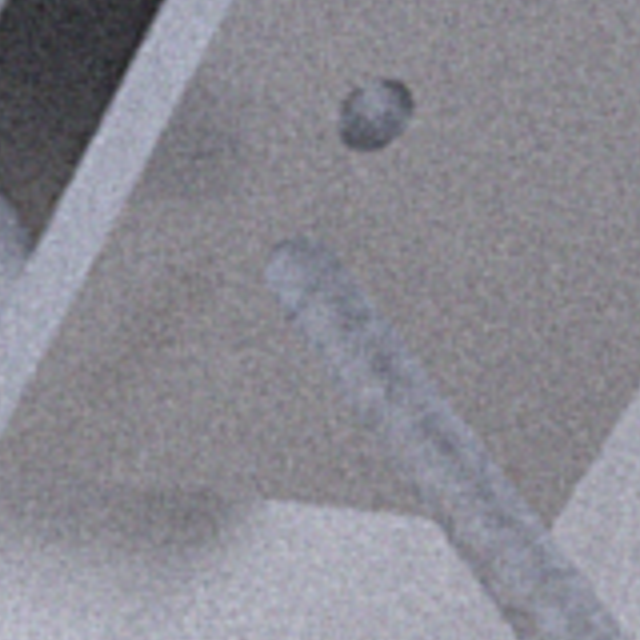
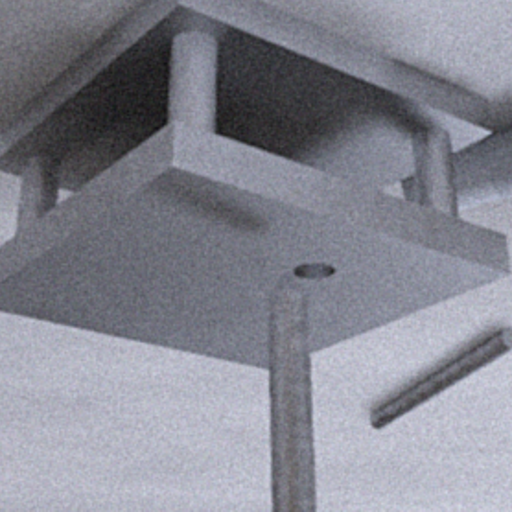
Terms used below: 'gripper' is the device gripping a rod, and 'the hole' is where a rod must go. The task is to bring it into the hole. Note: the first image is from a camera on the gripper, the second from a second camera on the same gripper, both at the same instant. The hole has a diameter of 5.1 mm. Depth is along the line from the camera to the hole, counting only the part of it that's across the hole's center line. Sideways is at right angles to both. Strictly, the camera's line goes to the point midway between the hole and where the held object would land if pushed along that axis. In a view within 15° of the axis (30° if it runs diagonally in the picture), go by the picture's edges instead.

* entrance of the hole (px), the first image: [375, 116]
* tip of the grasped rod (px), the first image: [281, 245]
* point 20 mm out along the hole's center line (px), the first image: [552, 311]
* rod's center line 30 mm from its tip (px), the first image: [531, 582]
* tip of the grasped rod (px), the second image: [287, 275]
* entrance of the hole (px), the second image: [314, 271]
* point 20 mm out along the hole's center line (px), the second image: [319, 447]
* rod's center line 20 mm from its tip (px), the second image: [292, 464]
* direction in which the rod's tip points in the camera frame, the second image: [-0.02, -0.83, 0.56]
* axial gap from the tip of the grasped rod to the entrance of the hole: 3.8 mm
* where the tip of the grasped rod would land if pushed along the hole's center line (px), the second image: [286, 243]
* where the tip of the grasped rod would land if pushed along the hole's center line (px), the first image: [252, 209]
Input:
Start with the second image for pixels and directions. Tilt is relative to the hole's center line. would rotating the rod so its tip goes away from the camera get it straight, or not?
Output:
no
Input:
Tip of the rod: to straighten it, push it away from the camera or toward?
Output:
Toward
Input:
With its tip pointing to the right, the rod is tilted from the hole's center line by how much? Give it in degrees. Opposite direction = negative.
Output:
-1
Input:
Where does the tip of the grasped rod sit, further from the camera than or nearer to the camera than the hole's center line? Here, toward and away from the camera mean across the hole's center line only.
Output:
nearer
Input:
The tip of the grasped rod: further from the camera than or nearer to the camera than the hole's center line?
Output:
nearer
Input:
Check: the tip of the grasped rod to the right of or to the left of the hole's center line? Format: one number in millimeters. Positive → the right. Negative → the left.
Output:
-3.0
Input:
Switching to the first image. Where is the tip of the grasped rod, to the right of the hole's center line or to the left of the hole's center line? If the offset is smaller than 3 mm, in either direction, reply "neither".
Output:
left
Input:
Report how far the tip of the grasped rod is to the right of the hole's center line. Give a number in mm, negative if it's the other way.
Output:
-9.0
